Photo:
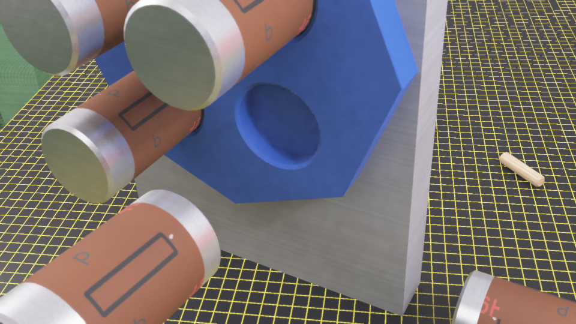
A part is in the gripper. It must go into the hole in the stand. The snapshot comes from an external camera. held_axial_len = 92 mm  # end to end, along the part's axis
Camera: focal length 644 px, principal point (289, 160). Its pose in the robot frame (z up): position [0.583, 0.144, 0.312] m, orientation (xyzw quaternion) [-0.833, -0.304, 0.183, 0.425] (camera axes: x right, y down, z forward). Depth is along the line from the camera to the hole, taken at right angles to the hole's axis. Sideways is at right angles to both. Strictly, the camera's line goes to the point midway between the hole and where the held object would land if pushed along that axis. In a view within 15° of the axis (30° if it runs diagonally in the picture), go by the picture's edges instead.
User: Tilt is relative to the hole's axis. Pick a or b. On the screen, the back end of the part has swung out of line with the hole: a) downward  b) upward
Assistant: b
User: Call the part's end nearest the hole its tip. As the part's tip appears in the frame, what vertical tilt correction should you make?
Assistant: Tip tilted up
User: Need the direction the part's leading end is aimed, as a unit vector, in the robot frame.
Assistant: [-0.19, 0.98, -0.07]
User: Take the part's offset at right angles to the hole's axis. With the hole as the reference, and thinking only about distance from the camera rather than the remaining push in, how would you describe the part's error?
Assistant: Further from the camera than the target
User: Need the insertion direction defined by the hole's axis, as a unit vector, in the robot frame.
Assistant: [-0.21, 0.98, 0.00]
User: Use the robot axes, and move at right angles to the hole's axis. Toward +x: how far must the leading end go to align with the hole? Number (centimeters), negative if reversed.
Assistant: 0.14
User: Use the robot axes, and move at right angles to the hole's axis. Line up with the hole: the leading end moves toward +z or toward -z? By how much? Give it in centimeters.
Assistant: +z, 0.86 cm
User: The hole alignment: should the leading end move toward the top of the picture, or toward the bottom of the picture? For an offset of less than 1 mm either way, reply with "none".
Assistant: Up
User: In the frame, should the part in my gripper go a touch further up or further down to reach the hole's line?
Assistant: up
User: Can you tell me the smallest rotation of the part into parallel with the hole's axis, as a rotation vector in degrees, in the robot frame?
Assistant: [4, 1, 2]
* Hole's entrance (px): (276, 127)
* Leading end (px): (180, 233)
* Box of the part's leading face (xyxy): [143, 191, 219, 273]
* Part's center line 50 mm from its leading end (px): (102, 298)
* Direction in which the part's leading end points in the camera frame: [0.51, -0.45, 0.73]
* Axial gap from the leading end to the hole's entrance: 8.86 cm
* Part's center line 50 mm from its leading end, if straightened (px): (107, 305)
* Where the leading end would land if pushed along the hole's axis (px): (275, 139)
